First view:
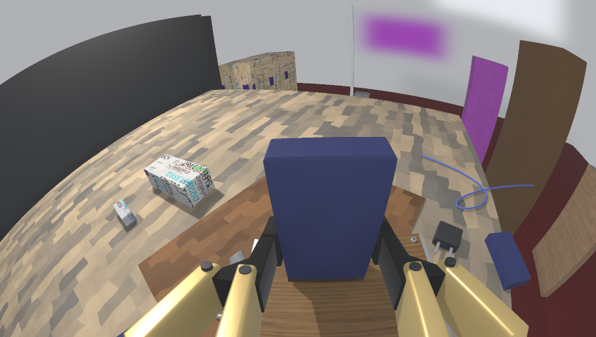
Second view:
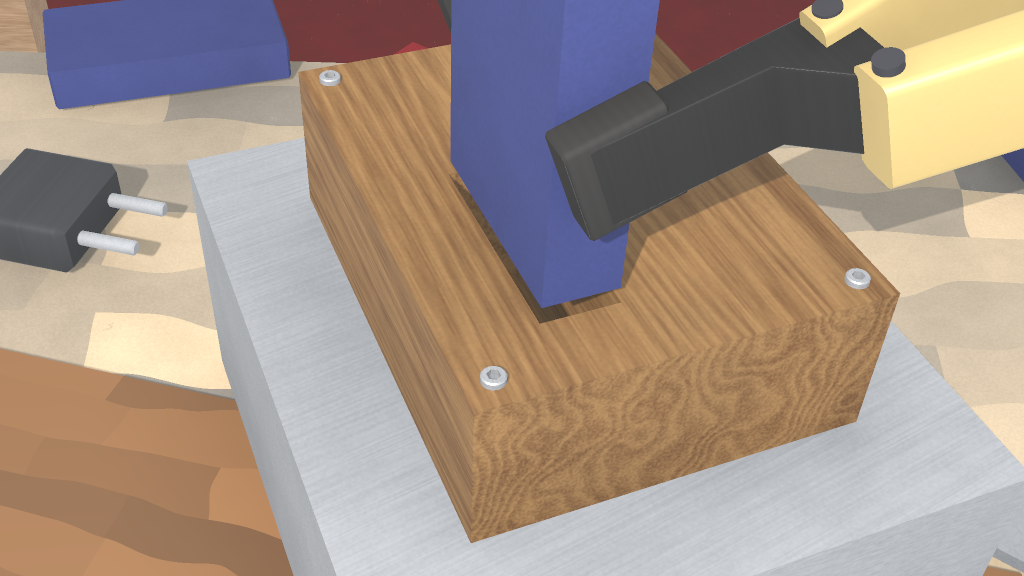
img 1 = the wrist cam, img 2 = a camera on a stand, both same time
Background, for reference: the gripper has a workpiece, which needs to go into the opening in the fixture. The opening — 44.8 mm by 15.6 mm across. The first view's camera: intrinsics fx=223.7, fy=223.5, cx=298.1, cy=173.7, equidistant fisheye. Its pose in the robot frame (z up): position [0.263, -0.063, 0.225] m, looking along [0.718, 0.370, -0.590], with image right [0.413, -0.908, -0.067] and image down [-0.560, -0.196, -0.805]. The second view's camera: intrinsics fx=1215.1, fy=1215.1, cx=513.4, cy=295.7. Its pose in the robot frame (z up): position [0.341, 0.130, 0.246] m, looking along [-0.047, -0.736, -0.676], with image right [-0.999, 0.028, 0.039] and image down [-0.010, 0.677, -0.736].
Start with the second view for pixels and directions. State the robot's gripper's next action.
It's lined up and straight, so guide it straight in.
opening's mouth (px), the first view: (325, 271)
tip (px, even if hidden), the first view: (326, 269)
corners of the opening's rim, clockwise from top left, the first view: (290, 260), (361, 259), (363, 280), (287, 281)
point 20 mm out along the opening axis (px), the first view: (326, 253)
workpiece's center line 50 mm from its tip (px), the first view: (328, 212)
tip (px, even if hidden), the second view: (530, 224)
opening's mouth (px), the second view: (530, 234)
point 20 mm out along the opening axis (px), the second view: (535, 145)
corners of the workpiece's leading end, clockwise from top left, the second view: (456, 166), (518, 153), (613, 289), (543, 307)
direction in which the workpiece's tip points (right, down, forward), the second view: [-0.04, 0.74, 0.68]
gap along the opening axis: 0.24 cm
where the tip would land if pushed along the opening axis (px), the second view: (529, 234)
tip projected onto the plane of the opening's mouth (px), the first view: (325, 271)
